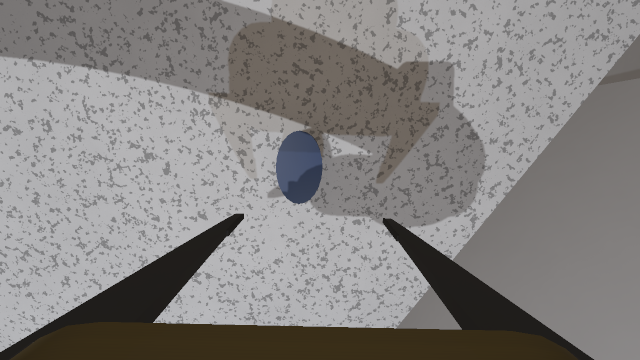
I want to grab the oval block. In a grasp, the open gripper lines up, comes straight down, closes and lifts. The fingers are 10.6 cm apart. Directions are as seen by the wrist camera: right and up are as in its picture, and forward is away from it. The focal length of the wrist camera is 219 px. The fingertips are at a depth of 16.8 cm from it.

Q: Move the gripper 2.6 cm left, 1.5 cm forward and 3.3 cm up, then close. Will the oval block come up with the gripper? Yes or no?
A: Yes

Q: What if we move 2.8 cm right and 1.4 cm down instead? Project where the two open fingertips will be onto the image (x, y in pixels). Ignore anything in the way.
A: (280, 234) and (418, 238)

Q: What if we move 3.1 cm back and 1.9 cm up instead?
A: (227, 192) and (396, 198)

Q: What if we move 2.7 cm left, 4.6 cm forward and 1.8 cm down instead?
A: (232, 226) and (341, 230)

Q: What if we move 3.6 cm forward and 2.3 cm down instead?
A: (257, 234) and (371, 238)
